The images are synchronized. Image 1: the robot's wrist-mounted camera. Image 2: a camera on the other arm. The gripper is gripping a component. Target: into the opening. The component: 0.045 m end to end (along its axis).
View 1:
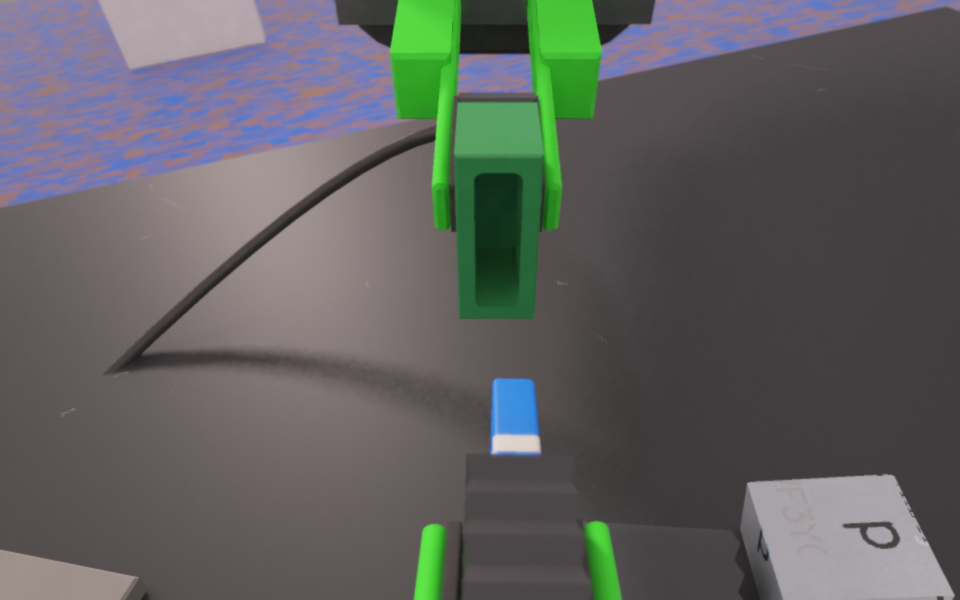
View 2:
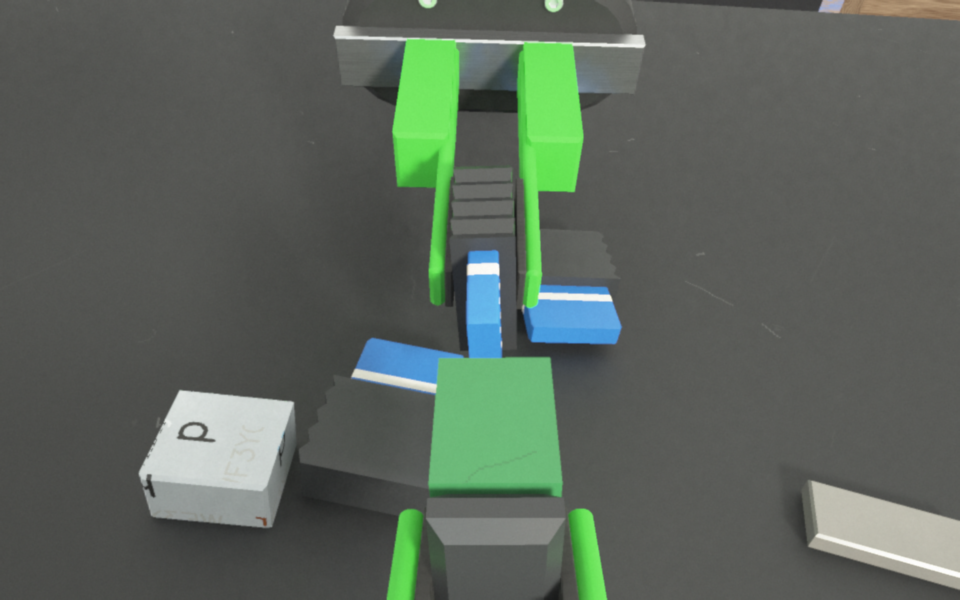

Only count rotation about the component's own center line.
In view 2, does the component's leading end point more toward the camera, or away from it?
Toward
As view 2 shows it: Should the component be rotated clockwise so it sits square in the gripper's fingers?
Yes
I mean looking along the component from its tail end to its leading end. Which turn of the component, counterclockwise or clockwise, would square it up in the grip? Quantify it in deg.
4° counterclockwise
